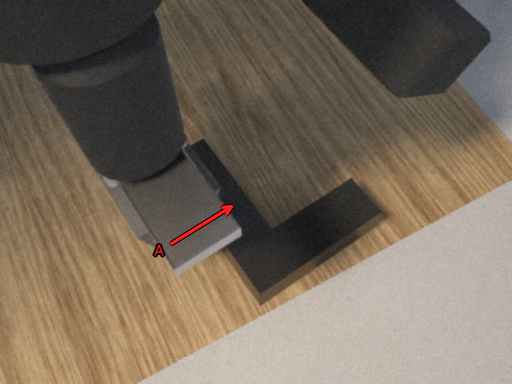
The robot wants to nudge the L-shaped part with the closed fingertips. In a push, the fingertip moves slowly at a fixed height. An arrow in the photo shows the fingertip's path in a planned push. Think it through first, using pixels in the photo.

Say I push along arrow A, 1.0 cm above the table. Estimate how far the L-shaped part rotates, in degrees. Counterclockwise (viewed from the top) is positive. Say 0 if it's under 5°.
Center of mass: (264, 222)
Path: (171, 243) to (231, 206)
Looking along the push, its line passes 1.5 cm left of the center of mass.
Pushing on the left turns it clockwise.
Answer: -9
